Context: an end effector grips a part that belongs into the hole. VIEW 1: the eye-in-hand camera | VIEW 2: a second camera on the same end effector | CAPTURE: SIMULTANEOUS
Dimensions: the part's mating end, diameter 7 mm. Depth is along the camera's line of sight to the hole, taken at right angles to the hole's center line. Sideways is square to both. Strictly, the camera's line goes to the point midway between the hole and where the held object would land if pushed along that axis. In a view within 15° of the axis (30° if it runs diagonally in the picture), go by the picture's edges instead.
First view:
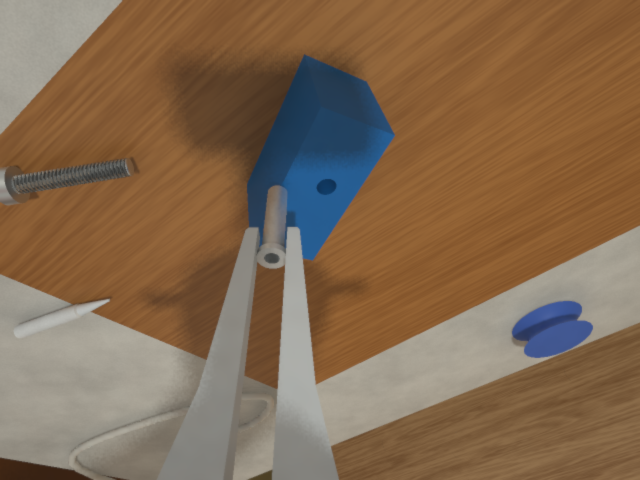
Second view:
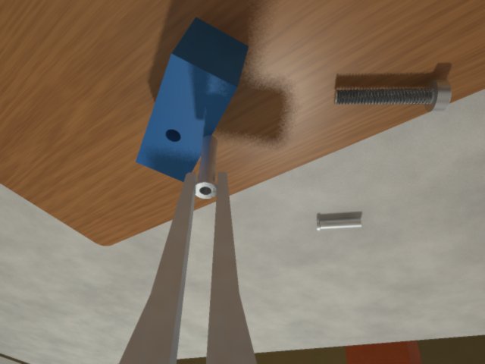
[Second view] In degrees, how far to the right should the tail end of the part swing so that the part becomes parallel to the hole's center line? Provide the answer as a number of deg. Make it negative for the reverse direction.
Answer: -7

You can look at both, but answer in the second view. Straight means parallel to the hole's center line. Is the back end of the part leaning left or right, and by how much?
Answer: Right, 7°

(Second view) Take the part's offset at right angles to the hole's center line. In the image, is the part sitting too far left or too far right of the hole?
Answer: Right

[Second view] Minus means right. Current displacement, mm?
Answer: -16.7 mm
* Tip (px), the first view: (277, 193)
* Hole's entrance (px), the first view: (326, 186)
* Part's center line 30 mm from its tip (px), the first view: (272, 255)
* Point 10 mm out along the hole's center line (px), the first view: (331, 204)
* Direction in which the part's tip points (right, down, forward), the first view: [-0.02, -0.71, 0.70]
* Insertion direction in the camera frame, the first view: [-0.15, -0.70, 0.69]
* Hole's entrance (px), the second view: (173, 135)
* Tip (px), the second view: (210, 141)
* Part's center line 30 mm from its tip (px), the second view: (205, 188)
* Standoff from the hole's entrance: 1.5 mm
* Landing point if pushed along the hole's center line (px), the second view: (210, 139)
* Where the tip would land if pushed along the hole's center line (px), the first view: (277, 190)

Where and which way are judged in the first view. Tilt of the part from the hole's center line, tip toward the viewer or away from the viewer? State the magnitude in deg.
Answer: Away, 1°
